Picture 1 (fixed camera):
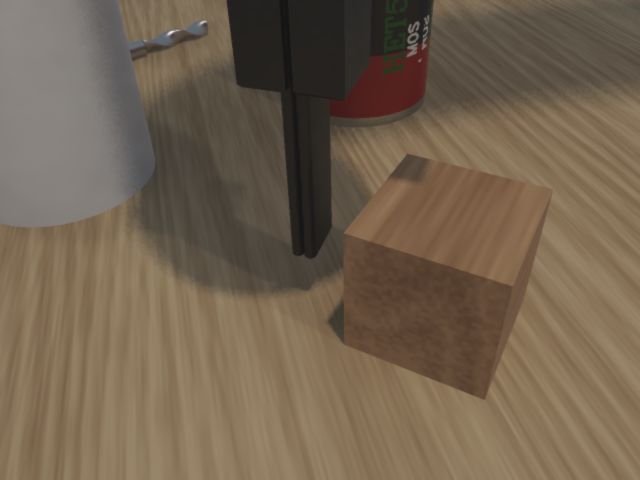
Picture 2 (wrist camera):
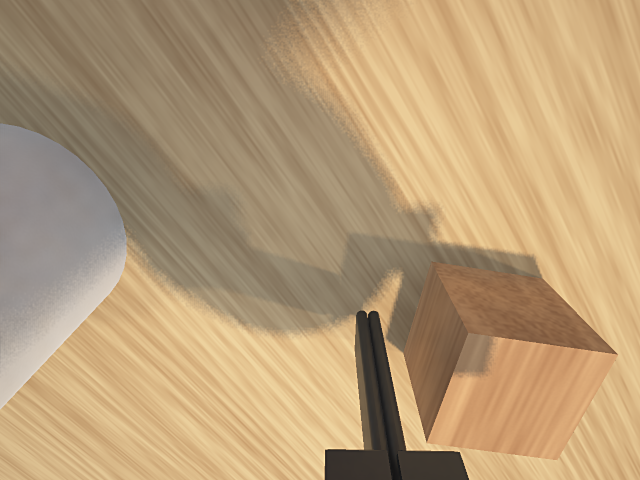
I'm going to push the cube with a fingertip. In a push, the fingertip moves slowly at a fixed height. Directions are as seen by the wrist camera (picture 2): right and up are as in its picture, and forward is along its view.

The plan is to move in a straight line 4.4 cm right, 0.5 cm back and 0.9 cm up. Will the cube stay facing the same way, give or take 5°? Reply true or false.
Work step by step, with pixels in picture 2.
The push goes from (366, 331) to (488, 309).
In picture 2, it goes mostly right.
The center of mass is at (489, 353). Projected to the push's height, it's at (485, 345).
The push's line passes above the center of mass.
Pushing right, above the center of mass, turns it clockwise.
Answer: false
